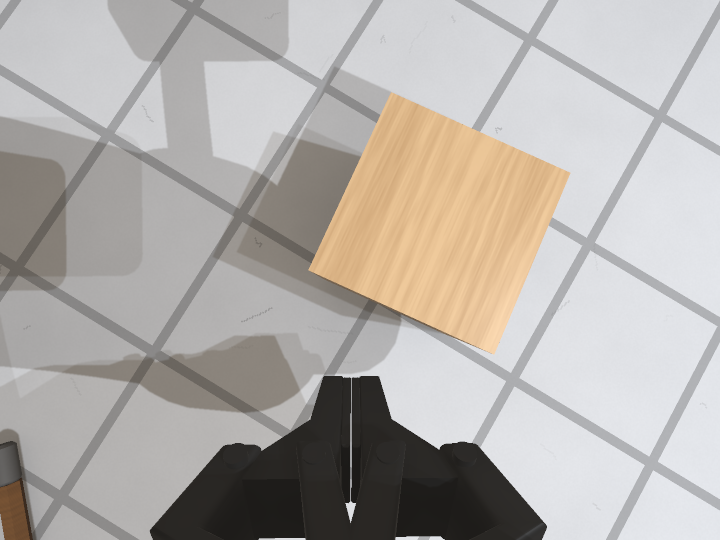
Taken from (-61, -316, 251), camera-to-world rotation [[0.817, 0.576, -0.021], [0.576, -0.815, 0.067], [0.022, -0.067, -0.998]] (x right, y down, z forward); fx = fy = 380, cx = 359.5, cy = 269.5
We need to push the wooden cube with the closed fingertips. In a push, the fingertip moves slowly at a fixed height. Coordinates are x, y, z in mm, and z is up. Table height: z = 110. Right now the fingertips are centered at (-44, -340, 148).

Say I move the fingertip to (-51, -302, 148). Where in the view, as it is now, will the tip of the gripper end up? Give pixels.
(409, 273)

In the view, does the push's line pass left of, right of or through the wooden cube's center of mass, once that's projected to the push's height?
Through it

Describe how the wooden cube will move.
It slides along with almost no turn.
